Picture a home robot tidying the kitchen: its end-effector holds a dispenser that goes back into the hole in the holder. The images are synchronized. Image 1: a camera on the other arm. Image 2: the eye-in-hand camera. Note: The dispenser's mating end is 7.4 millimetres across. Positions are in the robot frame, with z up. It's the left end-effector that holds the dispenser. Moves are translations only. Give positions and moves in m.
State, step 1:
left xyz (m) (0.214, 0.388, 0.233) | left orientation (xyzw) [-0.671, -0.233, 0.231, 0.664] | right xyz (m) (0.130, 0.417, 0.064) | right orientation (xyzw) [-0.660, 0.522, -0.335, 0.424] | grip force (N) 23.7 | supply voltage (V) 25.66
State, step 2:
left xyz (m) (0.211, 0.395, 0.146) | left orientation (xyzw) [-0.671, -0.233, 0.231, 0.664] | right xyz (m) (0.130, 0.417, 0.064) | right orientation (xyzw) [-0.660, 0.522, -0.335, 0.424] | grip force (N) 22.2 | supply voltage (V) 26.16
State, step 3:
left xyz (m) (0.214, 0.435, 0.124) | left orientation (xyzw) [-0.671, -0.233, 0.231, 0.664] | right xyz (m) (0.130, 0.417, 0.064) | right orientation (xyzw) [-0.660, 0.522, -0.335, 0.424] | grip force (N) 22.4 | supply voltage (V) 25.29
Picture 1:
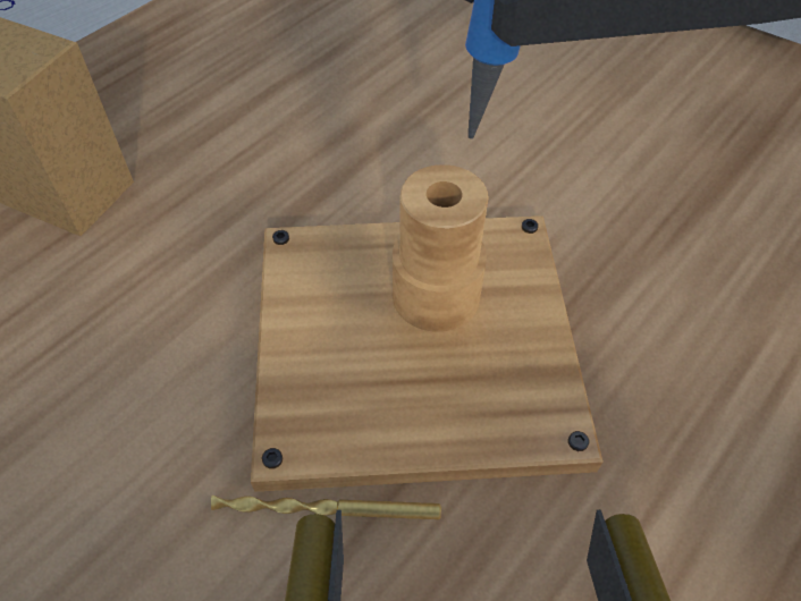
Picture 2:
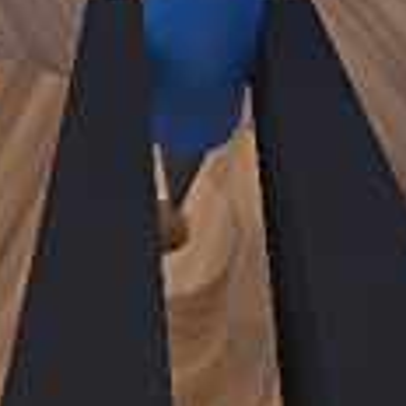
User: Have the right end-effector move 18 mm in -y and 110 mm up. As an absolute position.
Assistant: (0.130, 0.399, 0.174)
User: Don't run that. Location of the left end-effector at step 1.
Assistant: (0.214, 0.388, 0.233)
